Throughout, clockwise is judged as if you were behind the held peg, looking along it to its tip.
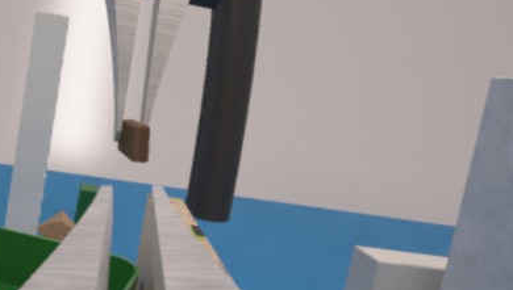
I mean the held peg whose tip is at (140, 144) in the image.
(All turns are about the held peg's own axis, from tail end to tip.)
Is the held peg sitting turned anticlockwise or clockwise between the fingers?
clockwise
